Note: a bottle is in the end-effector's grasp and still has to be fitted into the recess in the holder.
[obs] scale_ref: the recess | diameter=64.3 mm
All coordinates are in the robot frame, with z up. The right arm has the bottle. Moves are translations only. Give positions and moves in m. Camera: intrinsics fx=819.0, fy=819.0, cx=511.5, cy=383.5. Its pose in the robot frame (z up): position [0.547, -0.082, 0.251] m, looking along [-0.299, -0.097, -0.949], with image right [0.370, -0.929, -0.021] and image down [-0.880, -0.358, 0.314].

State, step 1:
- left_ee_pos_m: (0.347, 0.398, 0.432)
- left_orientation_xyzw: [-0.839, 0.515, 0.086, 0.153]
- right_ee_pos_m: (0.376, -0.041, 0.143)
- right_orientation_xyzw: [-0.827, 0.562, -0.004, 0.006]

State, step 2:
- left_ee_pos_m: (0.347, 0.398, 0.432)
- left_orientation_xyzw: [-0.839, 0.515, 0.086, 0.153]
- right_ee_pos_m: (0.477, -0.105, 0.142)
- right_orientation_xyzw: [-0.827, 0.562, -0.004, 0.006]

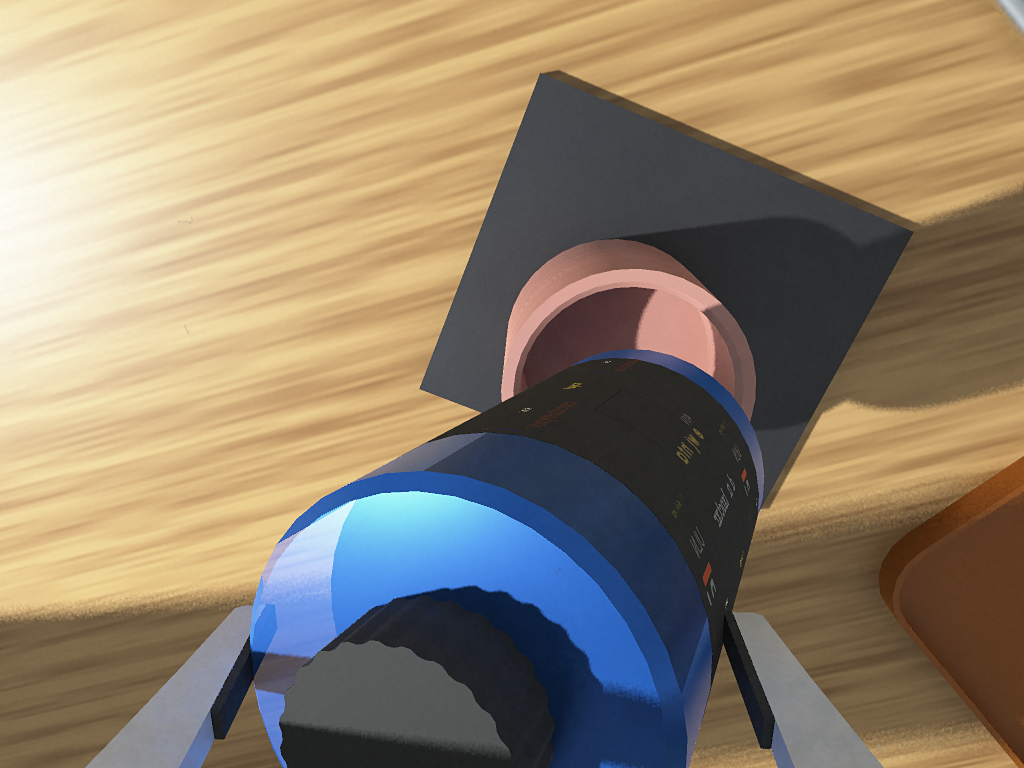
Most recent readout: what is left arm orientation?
[-0.839, 0.515, 0.086, 0.153]
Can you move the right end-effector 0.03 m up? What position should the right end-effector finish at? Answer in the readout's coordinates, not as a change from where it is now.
(0.477, -0.105, 0.172)
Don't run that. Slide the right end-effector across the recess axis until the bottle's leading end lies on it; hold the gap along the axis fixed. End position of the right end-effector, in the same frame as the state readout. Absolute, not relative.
(0.483, -0.105, 0.142)
